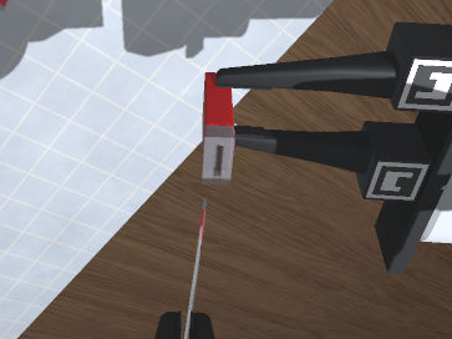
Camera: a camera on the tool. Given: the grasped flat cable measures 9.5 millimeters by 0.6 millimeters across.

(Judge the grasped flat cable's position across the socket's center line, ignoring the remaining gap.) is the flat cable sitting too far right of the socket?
no
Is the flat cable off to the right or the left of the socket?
It's off to the left.
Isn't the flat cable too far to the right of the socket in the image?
No
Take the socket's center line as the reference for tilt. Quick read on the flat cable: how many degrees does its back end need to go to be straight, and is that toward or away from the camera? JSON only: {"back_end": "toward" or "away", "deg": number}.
{"back_end": "away", "deg": 7}
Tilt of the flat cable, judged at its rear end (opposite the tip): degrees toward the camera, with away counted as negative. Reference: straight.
7°
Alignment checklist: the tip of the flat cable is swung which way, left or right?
right
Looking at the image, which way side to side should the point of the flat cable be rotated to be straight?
Left
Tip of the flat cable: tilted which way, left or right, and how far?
5° to the right
